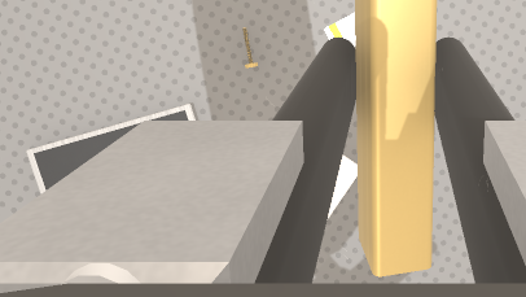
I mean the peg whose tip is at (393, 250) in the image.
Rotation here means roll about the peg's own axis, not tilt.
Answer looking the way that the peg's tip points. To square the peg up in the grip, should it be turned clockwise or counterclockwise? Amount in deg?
Clockwise, 15.0°
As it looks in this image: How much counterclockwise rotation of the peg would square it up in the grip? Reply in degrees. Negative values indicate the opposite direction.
-15.0
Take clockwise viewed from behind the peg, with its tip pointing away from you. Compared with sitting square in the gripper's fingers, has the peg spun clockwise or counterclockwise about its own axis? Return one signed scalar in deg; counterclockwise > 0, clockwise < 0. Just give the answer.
15.0
